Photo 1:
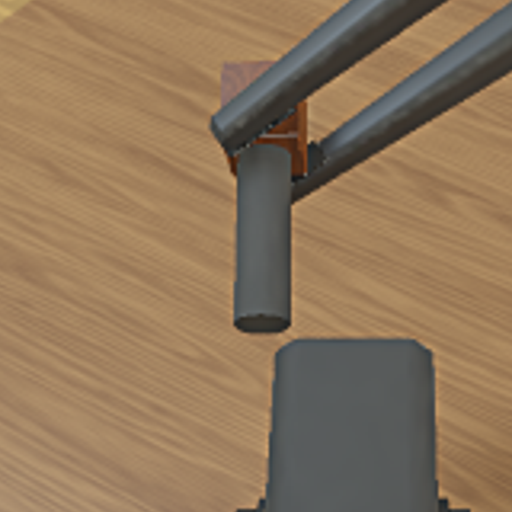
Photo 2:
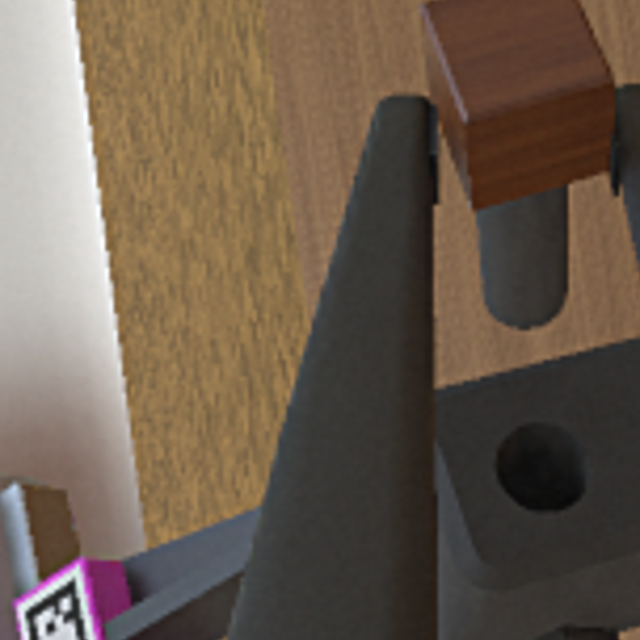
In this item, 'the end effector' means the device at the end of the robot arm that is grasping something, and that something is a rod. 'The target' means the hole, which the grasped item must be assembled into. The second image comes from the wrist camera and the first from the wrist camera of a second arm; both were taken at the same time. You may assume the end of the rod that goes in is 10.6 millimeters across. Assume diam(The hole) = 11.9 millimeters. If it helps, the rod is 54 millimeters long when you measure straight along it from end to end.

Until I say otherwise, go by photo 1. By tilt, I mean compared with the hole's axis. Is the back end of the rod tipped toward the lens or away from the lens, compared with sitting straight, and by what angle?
Toward the lens, 9°
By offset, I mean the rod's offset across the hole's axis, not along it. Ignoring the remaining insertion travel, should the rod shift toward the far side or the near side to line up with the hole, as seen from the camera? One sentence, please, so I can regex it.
It should shift toward the near side.
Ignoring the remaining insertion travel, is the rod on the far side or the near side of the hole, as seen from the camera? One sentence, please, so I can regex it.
It is on the far side.
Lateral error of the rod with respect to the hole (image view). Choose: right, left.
Left
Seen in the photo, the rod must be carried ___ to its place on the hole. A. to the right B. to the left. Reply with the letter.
A
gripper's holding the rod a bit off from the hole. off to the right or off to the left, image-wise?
to the left
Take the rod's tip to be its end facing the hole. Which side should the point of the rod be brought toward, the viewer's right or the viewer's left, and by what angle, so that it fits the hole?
The viewer's left, 2°
